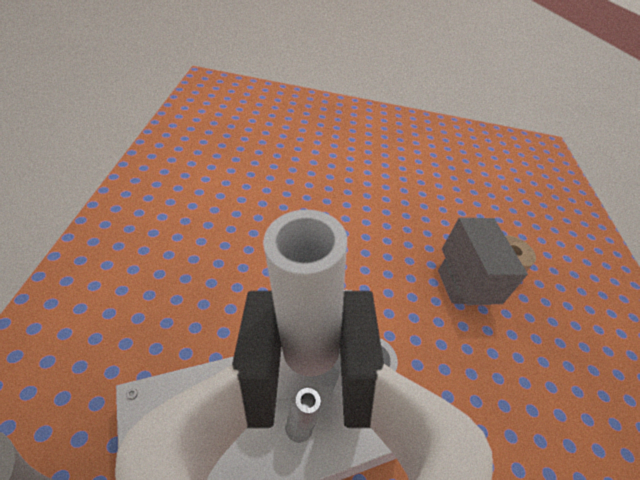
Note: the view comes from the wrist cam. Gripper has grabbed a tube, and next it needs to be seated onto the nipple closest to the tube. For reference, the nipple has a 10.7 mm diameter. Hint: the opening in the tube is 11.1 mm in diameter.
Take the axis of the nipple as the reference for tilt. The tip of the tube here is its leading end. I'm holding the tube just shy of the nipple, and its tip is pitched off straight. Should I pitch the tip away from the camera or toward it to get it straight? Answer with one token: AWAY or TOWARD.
TOWARD
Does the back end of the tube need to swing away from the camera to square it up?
Yes
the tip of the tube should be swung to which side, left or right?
left
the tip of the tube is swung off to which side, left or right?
right
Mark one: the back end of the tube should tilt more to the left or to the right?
right
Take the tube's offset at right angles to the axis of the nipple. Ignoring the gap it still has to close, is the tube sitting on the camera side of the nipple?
Yes
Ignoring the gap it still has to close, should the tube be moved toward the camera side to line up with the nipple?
No
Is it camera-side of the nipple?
Yes.
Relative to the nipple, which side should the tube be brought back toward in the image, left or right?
Right
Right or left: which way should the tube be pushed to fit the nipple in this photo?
It should be pushed to the right.
